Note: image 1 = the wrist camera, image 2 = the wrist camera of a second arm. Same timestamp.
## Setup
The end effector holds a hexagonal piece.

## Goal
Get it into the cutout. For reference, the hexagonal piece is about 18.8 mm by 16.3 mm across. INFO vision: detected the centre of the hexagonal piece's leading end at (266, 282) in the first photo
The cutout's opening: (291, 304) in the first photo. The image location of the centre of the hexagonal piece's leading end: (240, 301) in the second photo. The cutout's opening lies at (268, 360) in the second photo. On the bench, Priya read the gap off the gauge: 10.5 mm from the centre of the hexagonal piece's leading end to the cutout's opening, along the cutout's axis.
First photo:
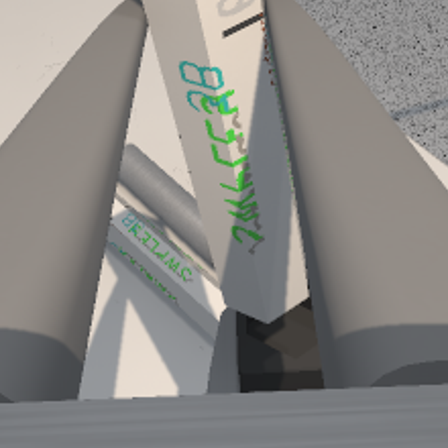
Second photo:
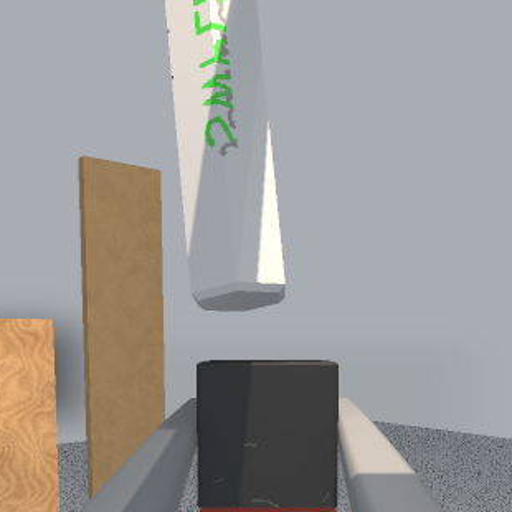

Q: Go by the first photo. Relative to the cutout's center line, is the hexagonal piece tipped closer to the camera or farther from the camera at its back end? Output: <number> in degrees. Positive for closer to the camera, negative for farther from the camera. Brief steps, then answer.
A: If it were straight, the hexagonal piece would be seen about 24° from end-on
It's seen about 34° from end-on
Its back end leans 34 - 24 = 10° farther from the camera, so its tip points closer to the camera
Final answer: -10
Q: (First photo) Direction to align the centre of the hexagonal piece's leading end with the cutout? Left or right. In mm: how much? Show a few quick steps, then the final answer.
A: Tip at (266, 282), cutout at (291, 304)
Gap along the axis ≈ 10.5 mm
Pushed straight in, it lands at (267, 305)
Its miss has a component of 24.1 px left
Scale that way ≈ 4.83 px/mm
Offset = 24.1 / 4.83 = 5.0 mm
Final answer: 5.0 mm right
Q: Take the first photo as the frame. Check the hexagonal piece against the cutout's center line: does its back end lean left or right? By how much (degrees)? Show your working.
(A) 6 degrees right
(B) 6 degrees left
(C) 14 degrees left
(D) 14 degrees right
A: Tip at (266, 282)
50 mm back along its center line: (228, 103)
If it were straight, that would be at (261, 140)
The difference has a component of 34.2 px left
At about 6.34 px/mm, that's 34.2 / 6.34 = 5.4 mm
Its back end leans asin(5.4 / 50) = 6° that way, so its tip points right
Final answer: B
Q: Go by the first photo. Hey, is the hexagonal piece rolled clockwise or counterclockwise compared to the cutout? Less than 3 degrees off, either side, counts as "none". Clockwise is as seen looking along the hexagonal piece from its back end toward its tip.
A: none
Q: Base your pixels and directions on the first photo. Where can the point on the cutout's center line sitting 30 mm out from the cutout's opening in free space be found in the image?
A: (292, 234)
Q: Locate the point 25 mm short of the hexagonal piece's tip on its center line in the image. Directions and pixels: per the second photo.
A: (227, 167)
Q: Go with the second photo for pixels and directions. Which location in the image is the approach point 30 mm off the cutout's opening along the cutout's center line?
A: (268, 190)
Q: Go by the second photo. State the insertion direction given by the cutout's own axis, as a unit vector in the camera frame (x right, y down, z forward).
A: [0.00, 1.00, 0.08]
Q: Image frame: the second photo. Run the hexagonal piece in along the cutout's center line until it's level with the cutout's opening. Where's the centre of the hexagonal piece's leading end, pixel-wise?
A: (240, 360)
